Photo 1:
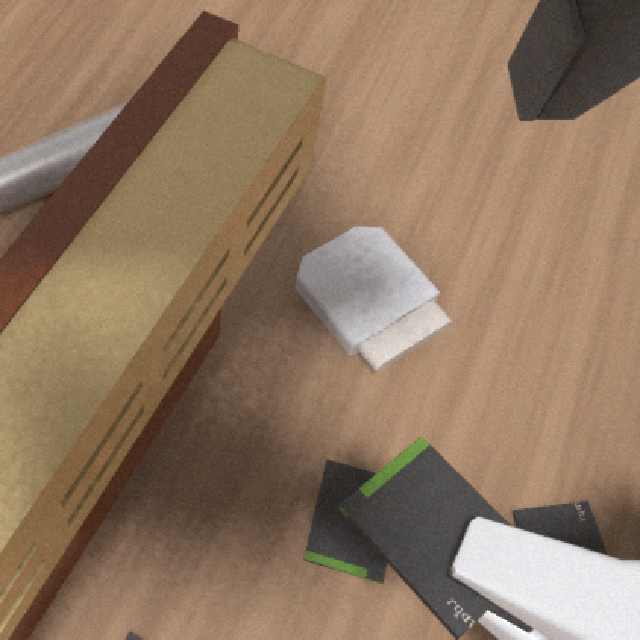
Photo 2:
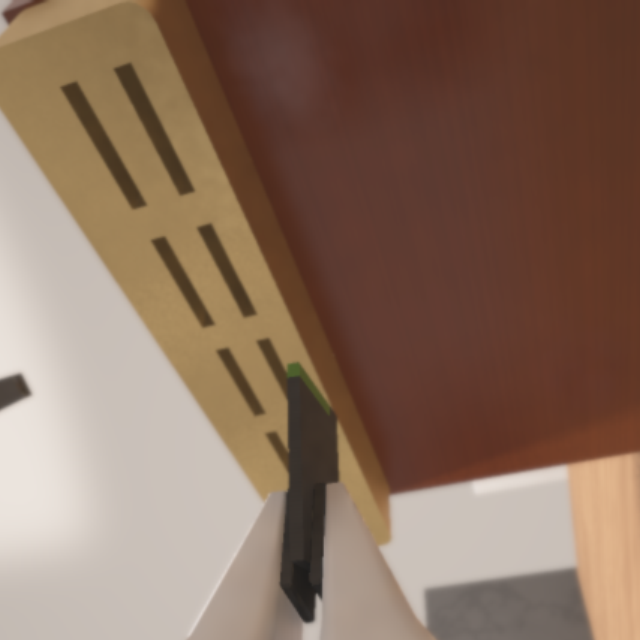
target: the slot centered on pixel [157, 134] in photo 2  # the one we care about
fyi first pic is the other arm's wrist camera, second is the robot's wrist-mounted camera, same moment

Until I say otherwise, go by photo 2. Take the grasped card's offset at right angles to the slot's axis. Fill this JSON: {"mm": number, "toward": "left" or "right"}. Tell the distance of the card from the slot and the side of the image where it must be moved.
{"mm": 36.4, "toward": "left"}
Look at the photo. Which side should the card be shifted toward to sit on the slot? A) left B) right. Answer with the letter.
A
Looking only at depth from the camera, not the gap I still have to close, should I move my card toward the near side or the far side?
Toward the near side.
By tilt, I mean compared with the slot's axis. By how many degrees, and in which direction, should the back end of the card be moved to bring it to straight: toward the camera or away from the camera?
20°, toward the camera
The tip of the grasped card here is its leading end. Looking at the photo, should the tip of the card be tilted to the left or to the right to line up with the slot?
To the right.
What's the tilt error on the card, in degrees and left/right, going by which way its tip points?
9° left
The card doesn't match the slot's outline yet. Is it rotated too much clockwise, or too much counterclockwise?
It's rotated too much clockwise.
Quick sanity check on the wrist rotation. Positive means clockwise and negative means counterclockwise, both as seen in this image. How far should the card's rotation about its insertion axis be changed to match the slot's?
-3°
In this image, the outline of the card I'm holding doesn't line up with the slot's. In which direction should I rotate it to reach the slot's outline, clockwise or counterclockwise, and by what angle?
Counterclockwise, 3°.
